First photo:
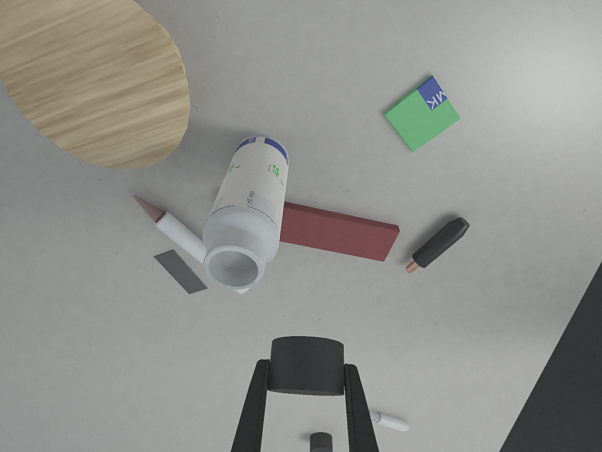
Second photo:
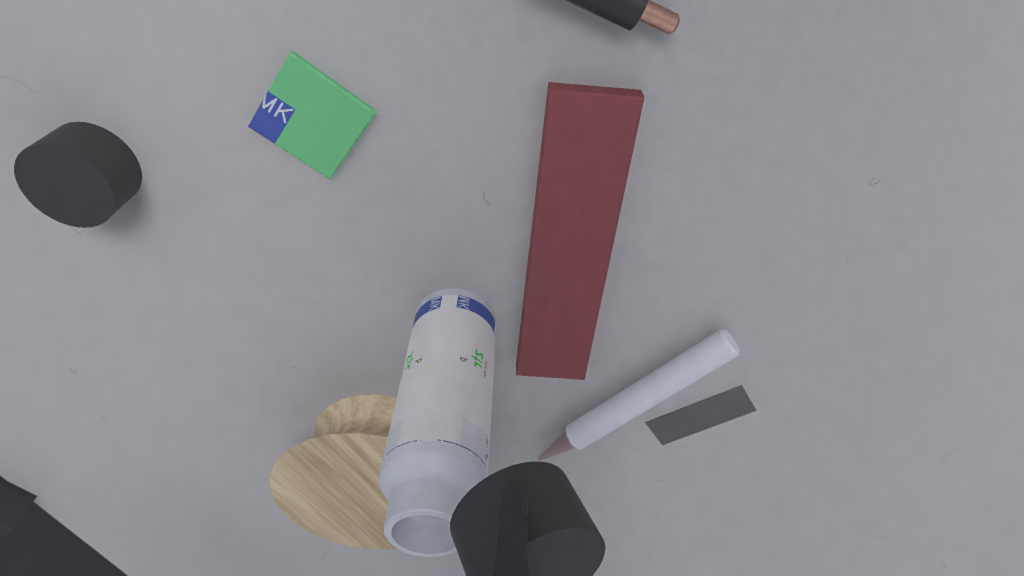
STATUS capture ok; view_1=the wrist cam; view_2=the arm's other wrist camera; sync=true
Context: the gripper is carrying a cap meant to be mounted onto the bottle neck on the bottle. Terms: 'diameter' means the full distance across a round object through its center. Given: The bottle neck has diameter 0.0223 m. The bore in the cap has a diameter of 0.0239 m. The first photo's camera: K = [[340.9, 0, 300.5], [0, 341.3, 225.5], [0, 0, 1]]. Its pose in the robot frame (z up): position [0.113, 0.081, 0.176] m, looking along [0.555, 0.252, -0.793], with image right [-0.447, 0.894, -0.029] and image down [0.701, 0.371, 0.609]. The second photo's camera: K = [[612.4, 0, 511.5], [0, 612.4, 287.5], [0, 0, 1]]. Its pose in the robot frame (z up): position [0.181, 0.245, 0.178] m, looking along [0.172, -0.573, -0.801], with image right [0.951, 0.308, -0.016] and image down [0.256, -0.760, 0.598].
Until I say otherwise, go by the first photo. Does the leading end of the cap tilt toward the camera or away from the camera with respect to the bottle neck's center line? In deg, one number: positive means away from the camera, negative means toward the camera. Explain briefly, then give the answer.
If it were straight, the cap would be seen about 57° from end-on
It's seen about 80° from end-on
Its tail end leans 80 - 57 = 23° away from the camera, so its leading end points toward the camera
So: -23

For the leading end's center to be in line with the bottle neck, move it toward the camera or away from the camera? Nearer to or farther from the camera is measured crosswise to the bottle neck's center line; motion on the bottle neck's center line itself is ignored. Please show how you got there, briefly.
The first photo: leading end at (307, 343), bottle neck at (233, 269)
The second photo: leading end at (510, 506), bottle neck at (426, 535)
Let g be the gap along the axis, d the offset away from the first photo's camera, and s the offset to the right in the first photo
s ≈ 30.9 mm
In the first photo it looks 20.8 mm out along the axis: 0.72 g + 0.68 d - 0.12 s = 20.8
In the second photo it looks 17.1 mm across the axis (right is positive): 0.98 d - 0.18 s = 17.1
Solving: g = 12.2 mm, d = 23.1 mm
So: toward

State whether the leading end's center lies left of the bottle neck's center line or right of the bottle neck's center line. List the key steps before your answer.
Leading end at (307, 343), bottle neck at (233, 269)
Gap along the axis ≈ 12.0 mm
Pushed straight on, it lands at (308, 317)
Its miss has a component of 79.8 px right
Scale that way ≈ 2.58 px/mm
Offset = 79.8 / 2.58 = 30.9 mm
So: right

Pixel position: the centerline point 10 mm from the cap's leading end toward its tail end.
(306, 371)

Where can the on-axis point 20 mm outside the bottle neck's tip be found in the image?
(221, 314)

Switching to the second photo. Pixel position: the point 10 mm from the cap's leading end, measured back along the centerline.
(528, 545)

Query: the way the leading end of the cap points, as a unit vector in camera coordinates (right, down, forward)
[-0.38, -0.53, 0.76]

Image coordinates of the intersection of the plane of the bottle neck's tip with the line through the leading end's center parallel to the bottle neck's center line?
(511, 460)
